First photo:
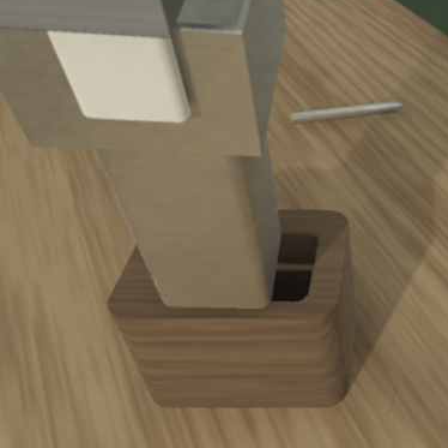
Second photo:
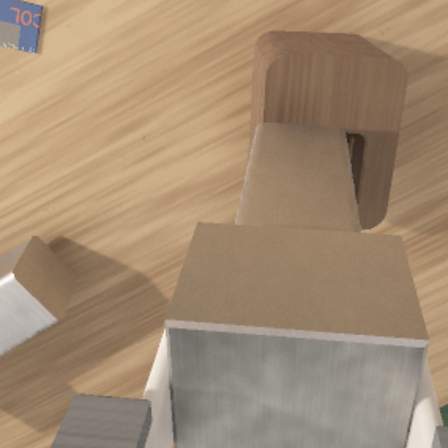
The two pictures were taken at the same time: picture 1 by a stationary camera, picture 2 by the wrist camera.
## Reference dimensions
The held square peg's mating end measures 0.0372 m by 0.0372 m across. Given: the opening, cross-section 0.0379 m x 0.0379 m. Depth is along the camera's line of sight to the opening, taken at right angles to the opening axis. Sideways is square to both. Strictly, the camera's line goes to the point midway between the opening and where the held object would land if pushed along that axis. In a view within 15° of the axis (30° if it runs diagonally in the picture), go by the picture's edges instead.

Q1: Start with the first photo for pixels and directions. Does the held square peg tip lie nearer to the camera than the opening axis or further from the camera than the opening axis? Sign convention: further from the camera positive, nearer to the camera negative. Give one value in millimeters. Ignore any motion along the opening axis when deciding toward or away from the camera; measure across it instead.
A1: -9
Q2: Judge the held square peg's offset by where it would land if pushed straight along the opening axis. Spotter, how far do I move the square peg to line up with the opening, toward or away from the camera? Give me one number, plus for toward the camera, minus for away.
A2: -9 mm
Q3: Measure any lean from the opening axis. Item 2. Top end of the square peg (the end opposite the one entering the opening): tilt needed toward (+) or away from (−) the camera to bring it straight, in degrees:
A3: -11°
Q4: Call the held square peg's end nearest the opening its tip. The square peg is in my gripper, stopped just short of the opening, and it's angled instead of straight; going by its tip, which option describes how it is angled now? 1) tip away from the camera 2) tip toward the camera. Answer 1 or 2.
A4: 1
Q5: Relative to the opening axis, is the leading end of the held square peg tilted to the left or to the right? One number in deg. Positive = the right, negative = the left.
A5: 0
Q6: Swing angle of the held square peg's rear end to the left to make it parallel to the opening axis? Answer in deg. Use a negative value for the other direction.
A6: 0
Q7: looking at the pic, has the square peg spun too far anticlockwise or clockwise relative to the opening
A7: anticlockwise
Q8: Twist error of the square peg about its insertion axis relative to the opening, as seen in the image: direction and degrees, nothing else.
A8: counterclockwise 2°
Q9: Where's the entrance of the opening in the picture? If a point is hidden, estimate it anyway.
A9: [265, 264]
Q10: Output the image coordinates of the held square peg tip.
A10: [224, 263]
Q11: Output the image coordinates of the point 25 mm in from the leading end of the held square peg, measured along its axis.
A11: [212, 219]
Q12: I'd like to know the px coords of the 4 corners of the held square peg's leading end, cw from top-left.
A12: [182, 222], [282, 225], [270, 309], [159, 306]
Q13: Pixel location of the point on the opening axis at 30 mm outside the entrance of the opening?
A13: [251, 204]
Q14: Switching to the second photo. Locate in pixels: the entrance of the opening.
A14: [321, 172]
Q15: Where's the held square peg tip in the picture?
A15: [298, 164]
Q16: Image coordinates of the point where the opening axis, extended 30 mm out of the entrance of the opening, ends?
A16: [336, 204]
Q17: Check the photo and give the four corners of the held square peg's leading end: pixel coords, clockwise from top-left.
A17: [255, 121], [347, 126], [339, 204], [253, 198]
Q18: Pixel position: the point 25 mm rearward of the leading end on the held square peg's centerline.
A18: [297, 196]
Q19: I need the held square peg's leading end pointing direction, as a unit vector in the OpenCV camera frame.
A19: [0.08, -0.41, 0.91]
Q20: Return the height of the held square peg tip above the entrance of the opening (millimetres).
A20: 13
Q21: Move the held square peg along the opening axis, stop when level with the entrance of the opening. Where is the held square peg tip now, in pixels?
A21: [293, 151]
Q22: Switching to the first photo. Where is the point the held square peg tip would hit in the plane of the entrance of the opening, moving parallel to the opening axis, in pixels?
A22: [231, 288]
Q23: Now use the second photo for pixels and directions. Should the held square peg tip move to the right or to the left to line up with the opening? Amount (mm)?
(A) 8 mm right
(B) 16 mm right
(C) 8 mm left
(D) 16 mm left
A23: A
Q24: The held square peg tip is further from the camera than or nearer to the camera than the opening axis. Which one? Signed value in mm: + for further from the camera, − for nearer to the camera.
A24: -15
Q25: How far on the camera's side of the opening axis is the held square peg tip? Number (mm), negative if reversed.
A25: +15
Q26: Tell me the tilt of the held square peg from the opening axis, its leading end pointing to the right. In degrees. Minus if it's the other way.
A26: +11
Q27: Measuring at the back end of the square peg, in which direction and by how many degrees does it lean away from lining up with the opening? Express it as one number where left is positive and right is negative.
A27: +11°
